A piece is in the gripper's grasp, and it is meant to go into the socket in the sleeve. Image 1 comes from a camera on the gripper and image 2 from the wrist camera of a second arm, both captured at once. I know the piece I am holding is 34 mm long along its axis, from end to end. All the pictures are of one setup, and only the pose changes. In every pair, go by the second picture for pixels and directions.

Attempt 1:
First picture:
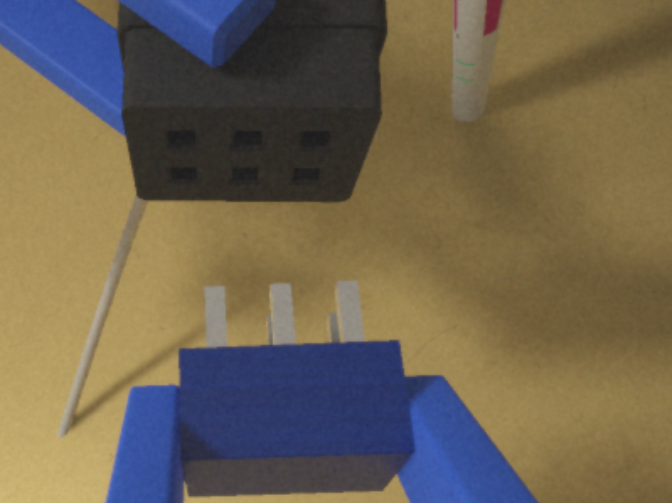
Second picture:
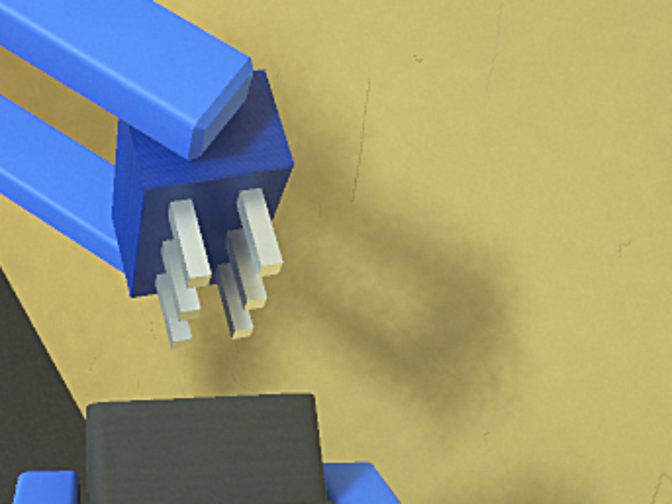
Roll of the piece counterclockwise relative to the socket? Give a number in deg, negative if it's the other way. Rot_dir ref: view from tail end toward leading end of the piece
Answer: 1
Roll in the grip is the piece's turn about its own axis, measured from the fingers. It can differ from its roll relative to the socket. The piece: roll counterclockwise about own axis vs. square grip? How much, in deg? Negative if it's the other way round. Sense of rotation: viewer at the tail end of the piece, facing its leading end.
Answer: 0
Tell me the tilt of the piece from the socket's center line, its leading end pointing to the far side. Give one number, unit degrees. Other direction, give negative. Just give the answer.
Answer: -1
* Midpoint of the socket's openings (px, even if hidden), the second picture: [184, 439]

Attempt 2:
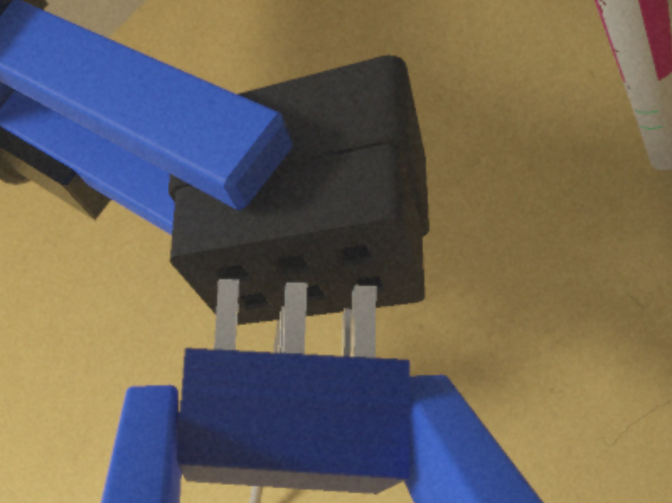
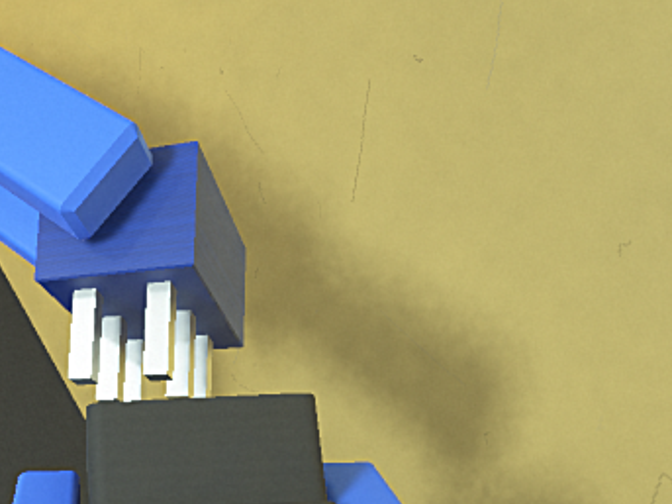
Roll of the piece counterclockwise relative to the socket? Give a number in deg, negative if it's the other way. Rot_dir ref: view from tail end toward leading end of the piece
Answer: -21
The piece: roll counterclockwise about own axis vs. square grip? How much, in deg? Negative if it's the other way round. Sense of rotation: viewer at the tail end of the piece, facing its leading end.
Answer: 1
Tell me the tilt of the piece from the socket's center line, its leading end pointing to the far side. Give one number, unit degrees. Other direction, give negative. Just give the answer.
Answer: 2
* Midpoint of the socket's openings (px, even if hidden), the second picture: [184, 439]

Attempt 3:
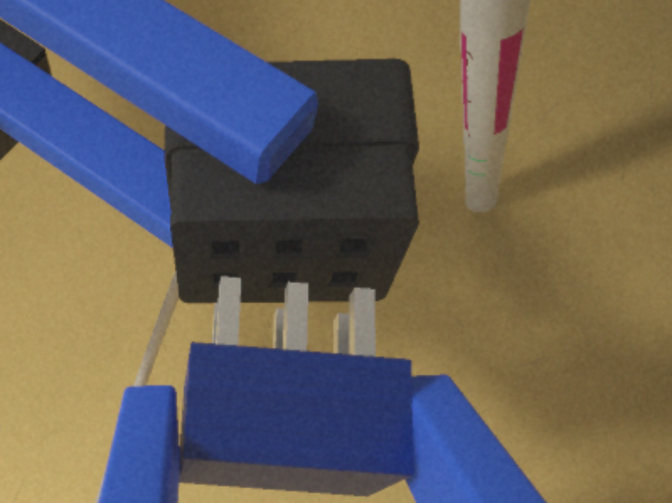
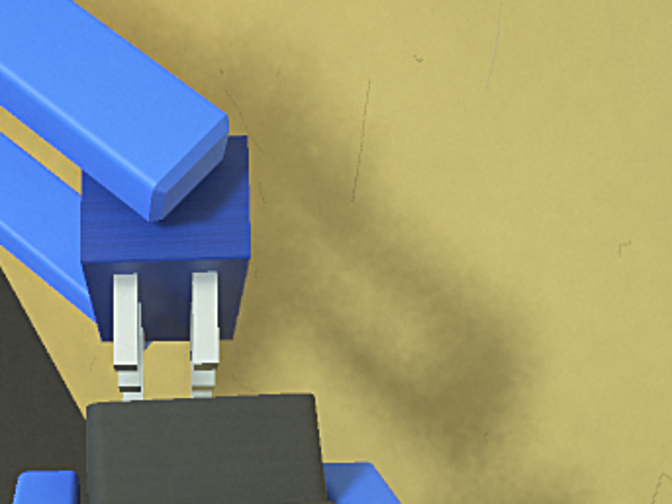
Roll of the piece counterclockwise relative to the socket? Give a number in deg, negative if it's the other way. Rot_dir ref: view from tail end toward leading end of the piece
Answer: -6
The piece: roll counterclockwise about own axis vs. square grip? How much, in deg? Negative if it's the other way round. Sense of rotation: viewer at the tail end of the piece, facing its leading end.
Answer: -5
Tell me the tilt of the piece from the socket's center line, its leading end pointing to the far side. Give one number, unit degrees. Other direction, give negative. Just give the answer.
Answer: 3
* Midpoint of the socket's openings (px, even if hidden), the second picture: [184, 439]

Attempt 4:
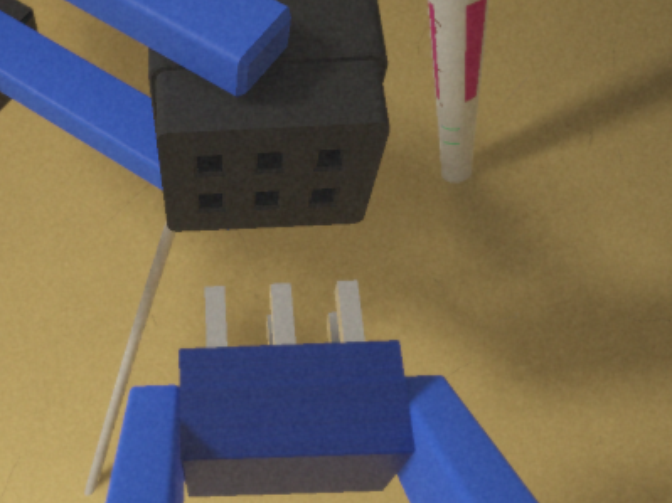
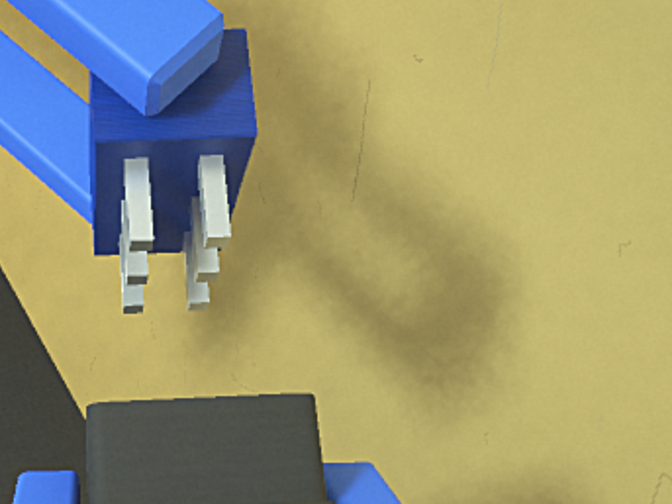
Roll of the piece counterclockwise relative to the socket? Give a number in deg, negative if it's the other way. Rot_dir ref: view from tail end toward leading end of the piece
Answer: 0
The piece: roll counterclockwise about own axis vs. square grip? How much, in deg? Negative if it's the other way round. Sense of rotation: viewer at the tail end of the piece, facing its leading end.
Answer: 0
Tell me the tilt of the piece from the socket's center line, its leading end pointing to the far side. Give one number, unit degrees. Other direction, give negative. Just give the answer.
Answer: 0
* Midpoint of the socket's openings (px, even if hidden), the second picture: [184, 439]

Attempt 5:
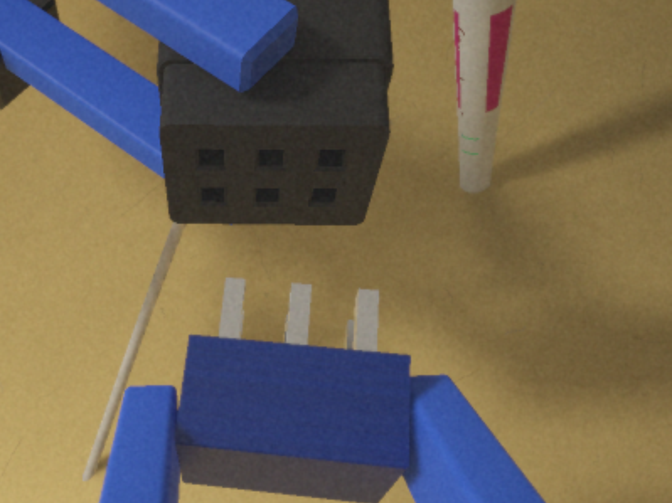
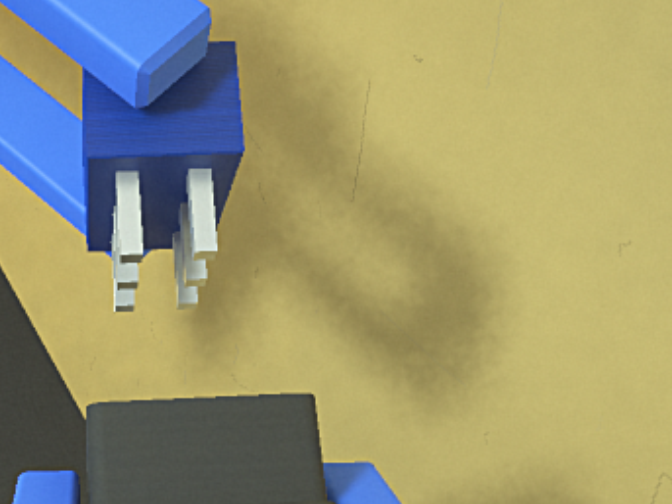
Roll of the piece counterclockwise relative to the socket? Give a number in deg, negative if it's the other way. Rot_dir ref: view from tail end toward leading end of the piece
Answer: 0
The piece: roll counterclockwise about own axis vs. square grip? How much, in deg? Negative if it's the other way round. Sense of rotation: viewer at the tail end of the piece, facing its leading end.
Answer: 0
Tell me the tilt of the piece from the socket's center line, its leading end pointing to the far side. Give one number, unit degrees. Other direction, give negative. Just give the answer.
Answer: 5
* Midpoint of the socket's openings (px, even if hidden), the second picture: [184, 439]

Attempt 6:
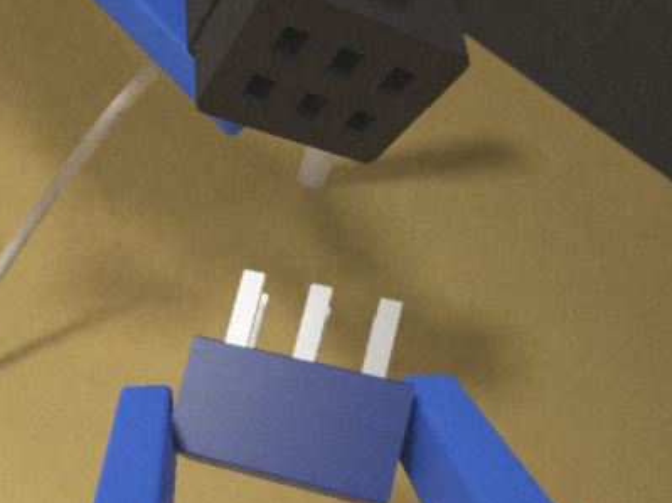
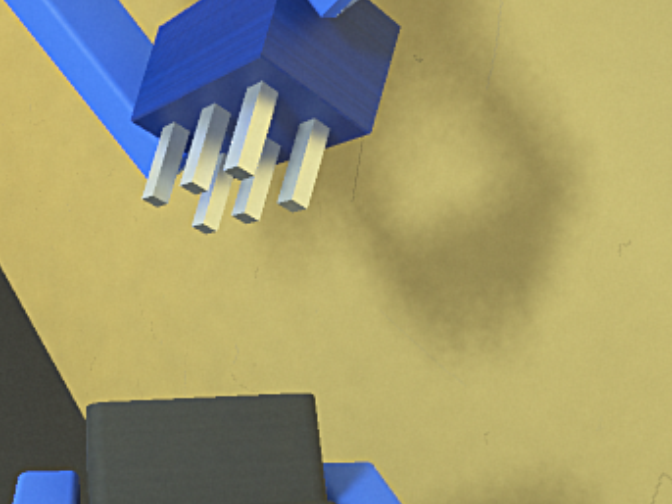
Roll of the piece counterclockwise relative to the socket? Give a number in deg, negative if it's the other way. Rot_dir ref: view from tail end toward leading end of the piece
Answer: 32
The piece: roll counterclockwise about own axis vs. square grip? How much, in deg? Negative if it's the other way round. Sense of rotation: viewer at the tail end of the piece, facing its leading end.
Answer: 7
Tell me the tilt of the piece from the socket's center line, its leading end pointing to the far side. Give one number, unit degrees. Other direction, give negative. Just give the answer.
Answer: 6
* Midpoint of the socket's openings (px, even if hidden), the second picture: [184, 439]
